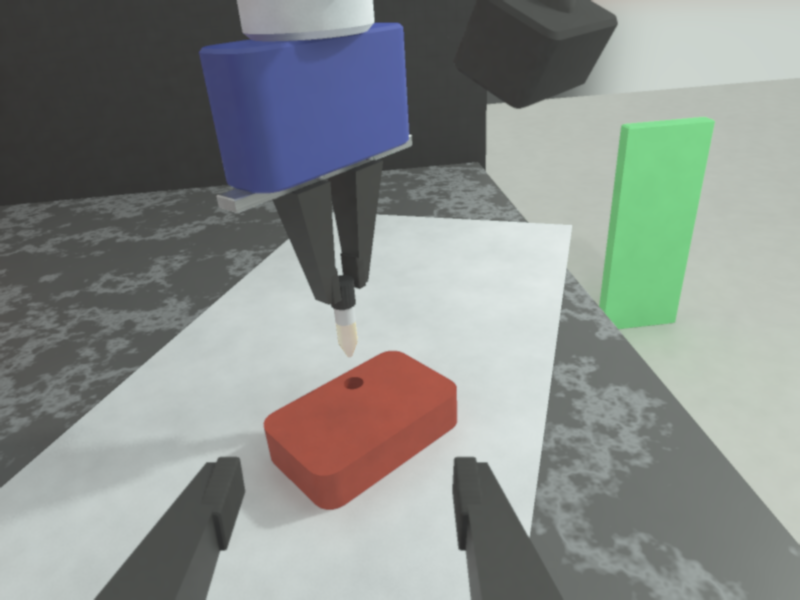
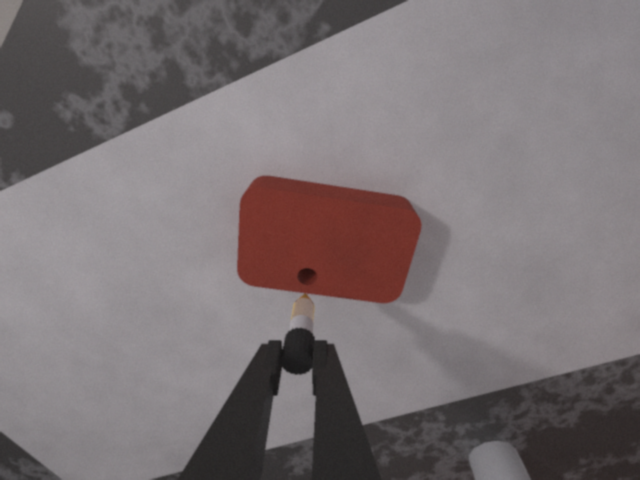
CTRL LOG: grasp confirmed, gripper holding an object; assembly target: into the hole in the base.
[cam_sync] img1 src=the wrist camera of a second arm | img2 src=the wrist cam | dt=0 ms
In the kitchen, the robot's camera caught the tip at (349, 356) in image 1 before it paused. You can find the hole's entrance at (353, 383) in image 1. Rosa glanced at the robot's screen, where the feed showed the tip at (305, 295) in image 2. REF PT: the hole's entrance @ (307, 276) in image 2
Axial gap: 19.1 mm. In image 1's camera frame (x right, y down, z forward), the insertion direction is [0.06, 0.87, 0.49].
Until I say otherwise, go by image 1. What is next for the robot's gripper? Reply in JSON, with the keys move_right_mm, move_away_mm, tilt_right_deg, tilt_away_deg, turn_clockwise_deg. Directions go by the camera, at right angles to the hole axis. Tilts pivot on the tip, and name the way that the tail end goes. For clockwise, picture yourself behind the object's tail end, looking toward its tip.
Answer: {"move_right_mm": 0.3, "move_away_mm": -0.3, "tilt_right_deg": 0, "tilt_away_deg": 0, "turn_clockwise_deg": 0}
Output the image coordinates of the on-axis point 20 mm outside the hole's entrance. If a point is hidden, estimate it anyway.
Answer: (350, 355)
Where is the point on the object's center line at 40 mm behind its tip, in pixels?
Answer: (342, 295)
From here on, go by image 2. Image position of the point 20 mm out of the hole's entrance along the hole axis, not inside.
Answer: (305, 296)
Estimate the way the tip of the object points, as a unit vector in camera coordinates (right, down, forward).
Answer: [0.01, -0.45, 0.89]
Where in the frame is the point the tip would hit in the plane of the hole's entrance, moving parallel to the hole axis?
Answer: (307, 277)
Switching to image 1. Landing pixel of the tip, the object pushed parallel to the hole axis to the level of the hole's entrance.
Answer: (353, 382)
